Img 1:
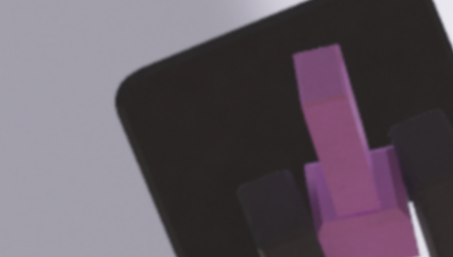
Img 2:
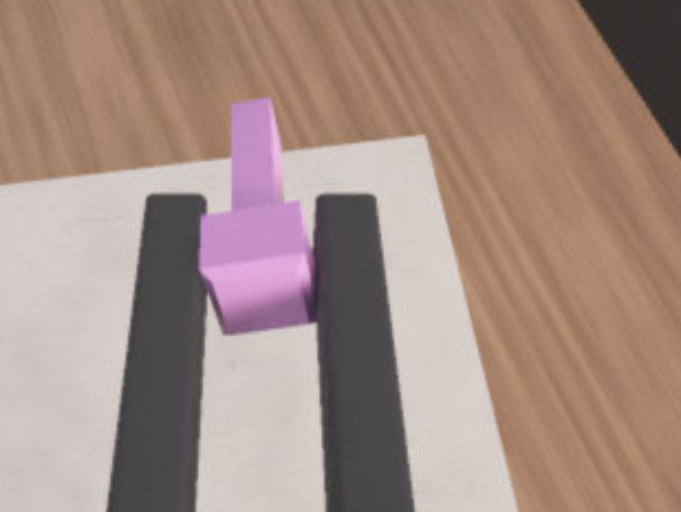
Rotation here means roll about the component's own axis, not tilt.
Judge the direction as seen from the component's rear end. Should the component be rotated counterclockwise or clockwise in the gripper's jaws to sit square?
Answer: Clockwise
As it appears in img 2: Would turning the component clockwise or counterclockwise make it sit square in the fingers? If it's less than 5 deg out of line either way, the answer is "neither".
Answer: Clockwise
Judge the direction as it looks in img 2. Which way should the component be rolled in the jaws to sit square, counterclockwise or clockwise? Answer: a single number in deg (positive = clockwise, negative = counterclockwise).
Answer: 11
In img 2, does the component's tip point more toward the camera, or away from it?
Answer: Away
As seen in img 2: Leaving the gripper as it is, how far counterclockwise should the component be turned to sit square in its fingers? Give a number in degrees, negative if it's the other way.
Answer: -11
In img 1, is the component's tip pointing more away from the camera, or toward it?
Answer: Toward
